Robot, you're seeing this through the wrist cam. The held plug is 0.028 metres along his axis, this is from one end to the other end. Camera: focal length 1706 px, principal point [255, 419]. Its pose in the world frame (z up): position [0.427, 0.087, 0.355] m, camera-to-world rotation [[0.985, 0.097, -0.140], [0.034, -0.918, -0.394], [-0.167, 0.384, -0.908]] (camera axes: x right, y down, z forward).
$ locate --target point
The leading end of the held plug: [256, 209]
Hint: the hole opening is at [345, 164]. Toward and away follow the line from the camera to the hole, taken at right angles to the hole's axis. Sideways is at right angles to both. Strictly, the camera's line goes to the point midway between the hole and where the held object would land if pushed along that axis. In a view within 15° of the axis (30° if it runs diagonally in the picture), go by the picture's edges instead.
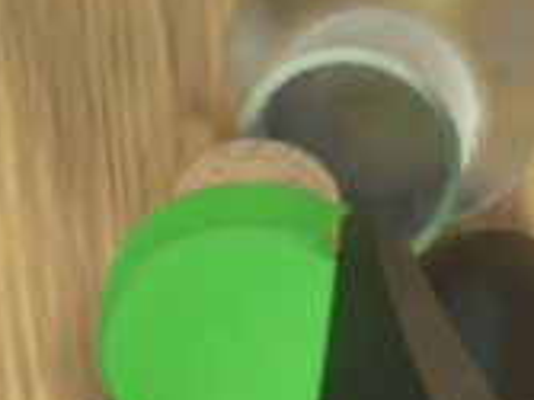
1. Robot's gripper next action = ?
Tilt the held plug's tail end 16° left and 14° towards the camera, pivoting on its leading end. Move the held plug 6.8 mm right and 8.7 mm towards the camera. Then guide it straight in.
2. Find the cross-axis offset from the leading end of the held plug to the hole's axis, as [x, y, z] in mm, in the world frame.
[9.8, 5.0, 0.0]
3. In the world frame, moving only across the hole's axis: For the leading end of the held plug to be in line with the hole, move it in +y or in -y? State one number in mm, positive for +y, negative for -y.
+5.0
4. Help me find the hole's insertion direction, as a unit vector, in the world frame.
[0.00, 0.00, -1.00]
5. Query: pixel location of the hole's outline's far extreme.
[298, 249]
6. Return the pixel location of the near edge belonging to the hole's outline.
[395, 74]
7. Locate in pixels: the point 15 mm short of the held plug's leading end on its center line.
[254, 287]
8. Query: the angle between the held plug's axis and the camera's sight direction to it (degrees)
35
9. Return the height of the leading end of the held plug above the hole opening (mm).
5.1
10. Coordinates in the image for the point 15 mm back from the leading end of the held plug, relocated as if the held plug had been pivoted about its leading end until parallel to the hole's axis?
[234, 246]
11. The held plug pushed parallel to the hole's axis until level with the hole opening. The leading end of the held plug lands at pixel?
[263, 198]
